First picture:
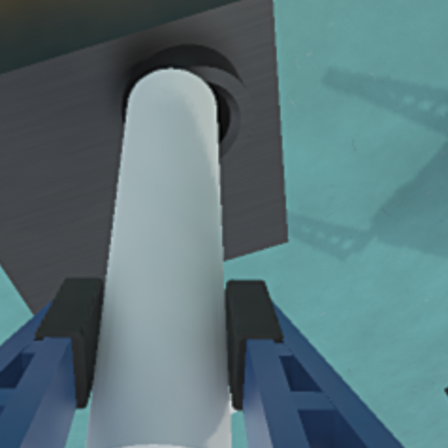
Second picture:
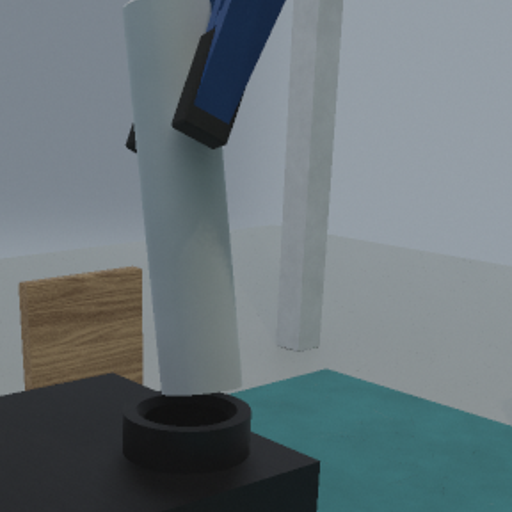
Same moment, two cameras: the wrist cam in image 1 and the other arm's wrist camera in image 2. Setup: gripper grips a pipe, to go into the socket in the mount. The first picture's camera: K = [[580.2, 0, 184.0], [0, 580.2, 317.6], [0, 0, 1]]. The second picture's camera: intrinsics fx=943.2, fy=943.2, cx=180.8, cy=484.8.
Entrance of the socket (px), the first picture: (192, 129)
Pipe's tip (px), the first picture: (172, 111)
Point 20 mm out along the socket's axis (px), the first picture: (214, 183)
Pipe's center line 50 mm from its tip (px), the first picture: (165, 284)
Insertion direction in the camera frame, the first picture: [-0.22, -0.76, 0.61]
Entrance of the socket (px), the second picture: (186, 409)
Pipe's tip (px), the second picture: (202, 389)
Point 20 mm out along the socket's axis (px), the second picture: (187, 322)
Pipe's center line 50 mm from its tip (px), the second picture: (181, 165)
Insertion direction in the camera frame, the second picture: [-0.01, 0.91, 0.40]
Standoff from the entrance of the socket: 2 mm
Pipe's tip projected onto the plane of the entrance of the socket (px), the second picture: (201, 398)
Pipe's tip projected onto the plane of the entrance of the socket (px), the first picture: (169, 105)

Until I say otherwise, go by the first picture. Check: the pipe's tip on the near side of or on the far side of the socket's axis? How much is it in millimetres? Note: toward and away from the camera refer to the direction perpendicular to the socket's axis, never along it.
Near side, 8 mm

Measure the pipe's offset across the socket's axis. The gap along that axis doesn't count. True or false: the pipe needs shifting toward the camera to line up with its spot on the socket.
False

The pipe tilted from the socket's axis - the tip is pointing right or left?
Right

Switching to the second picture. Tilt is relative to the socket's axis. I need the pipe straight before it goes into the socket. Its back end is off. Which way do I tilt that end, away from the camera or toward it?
Toward the camera.

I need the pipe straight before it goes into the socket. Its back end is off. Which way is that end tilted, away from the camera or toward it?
Away from the camera.

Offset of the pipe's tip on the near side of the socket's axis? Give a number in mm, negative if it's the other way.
-7

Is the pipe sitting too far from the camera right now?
Yes
